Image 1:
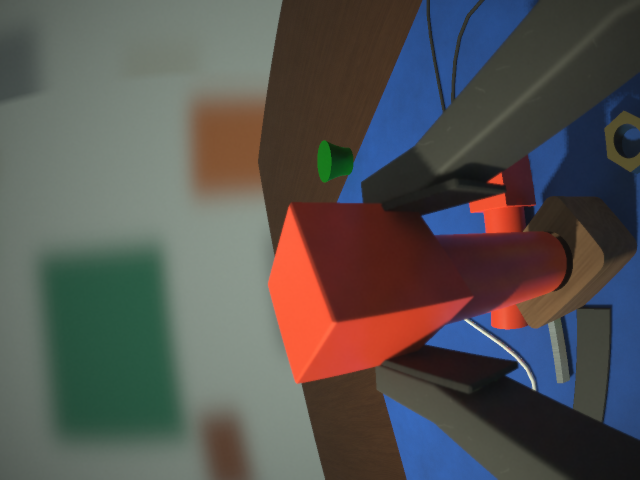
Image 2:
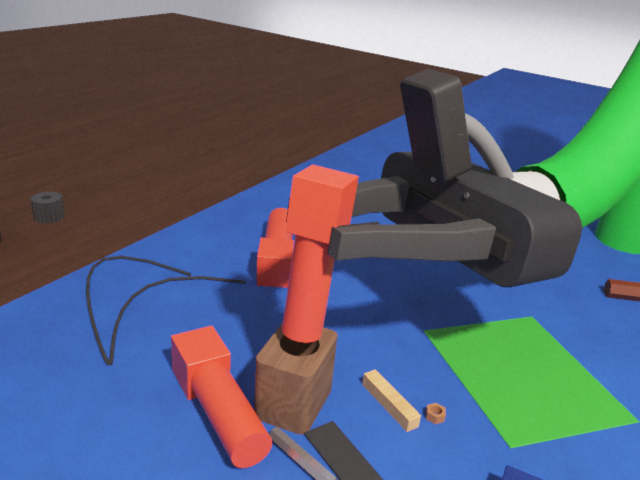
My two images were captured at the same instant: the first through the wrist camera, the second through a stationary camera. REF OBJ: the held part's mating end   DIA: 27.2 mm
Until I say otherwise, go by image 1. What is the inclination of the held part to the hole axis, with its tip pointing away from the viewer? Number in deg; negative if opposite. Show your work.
If it were straight, the held part would be seen about 35° from end-on
It's seen about 29° from end-on
Its back end leans 35 - 29 = 6° toward the viewer, so its tip points away from the viewer
Answer: 6
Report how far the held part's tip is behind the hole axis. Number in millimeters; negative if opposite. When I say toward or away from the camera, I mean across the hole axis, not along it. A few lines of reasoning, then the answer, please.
Image 1: tip at (539, 262), hole at (548, 261)
Image 2: tip at (301, 331), hole at (299, 343)
Let g be the gap along the axis, d the offset away from image 1's camera, and s the offset downward in image 1
s ≈ -0.5 mm
In image 1 it looks 4.0 mm out along the axis: 0.55 g + 0.83 d = 4.0
In image 2 it looks 8.3 mm out along the axis: 0.79 g - 0.4 d - 0.46 s = 8.3
Solving: g = 9.5 mm, d = -1.5 mm
Answer: -1.5
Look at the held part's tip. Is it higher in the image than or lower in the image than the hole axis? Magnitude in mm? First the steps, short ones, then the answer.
Tip at (539, 262), hole at (548, 261)
Gap along the axis ≈ 9.4 mm
Pushed straight in, it lands at (550, 260)
Its miss has a component of 1.0 px toward the top of the picture
Scale that way ≈ 2.21 px/mm
Offset = 1.0 / 2.21 = 0.5 mm
Answer: 0.5 mm higher
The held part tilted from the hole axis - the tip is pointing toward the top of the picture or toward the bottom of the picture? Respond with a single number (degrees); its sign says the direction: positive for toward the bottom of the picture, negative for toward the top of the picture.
1
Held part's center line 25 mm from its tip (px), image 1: (509, 268)
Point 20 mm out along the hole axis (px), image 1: (523, 267)
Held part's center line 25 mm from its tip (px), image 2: (307, 298)
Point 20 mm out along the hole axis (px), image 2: (301, 319)
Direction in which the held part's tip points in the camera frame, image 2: [-0.15, 0.91, 0.38]
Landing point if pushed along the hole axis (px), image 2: (301, 342)
